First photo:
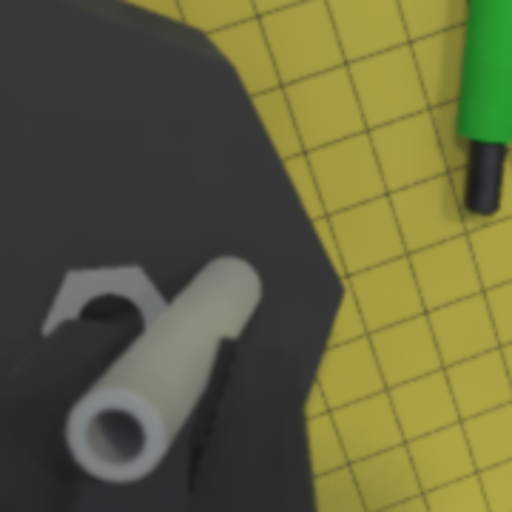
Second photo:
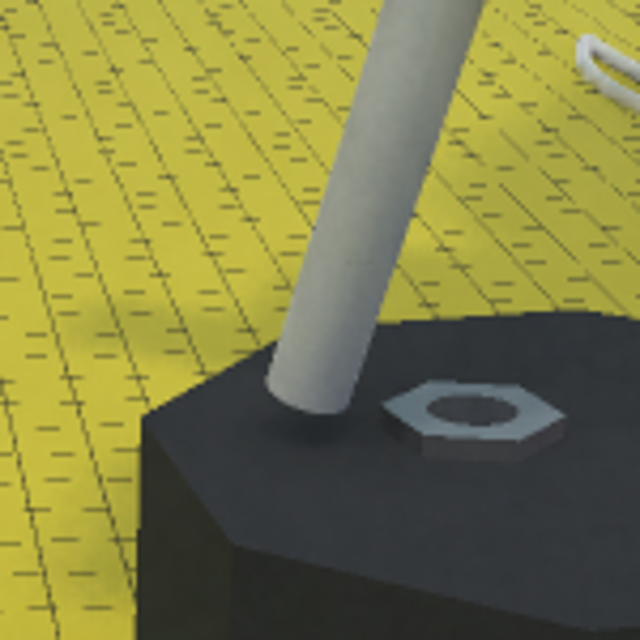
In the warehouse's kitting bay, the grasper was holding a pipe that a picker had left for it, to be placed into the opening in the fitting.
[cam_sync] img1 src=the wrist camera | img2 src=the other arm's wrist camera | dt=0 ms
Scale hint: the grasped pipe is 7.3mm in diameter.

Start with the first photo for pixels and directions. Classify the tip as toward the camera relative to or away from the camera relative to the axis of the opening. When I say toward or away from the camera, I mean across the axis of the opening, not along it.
toward

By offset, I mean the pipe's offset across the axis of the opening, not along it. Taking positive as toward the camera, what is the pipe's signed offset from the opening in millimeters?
+1.1 mm

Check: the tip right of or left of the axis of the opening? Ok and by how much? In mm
right, 14.6 mm

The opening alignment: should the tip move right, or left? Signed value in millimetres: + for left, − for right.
14.6

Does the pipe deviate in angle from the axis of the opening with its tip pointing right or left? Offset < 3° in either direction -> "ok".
right

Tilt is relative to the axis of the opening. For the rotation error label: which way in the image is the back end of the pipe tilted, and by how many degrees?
Left, 12°

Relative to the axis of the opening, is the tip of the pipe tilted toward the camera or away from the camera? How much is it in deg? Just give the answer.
away, 10°

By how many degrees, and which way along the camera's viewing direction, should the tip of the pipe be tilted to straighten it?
10° toward the camera
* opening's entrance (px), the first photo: [111, 325]
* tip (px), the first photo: [229, 288]
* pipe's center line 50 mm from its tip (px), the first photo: [157, 382]
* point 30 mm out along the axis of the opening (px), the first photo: [128, 412]
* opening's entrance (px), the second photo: [472, 410]
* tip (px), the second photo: [307, 390]
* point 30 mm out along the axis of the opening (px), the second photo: [516, 31]
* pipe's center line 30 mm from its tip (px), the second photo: [424, 32]
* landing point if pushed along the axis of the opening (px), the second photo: [306, 415]
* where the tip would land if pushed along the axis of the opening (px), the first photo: [227, 283]

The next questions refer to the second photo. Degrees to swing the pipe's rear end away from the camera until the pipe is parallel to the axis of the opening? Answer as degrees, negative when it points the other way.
7

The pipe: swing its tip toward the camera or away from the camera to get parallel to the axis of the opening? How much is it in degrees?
toward, 7°
